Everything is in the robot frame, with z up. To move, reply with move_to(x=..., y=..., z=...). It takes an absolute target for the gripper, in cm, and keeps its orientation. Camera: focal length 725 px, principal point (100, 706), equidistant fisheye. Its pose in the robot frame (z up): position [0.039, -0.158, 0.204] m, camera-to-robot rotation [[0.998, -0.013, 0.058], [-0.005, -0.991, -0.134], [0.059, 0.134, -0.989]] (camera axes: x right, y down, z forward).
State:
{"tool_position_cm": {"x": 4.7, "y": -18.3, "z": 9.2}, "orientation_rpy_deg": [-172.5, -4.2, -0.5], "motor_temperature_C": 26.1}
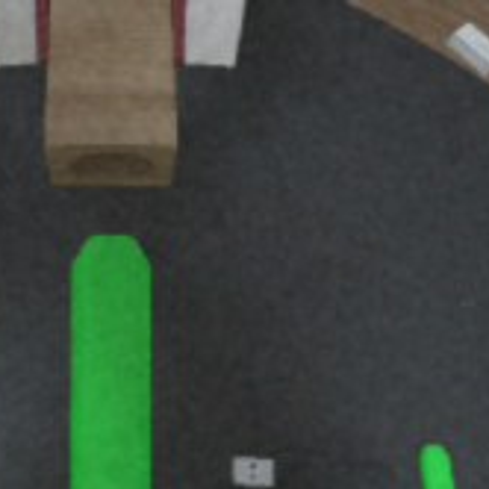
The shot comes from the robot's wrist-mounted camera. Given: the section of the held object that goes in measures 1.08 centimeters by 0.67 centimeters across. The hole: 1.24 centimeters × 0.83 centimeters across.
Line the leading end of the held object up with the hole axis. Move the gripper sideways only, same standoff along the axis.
move_to(x=4.7, y=-18.3, z=9.2)
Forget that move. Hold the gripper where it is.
move_to(x=4.7, y=-18.3, z=9.2)
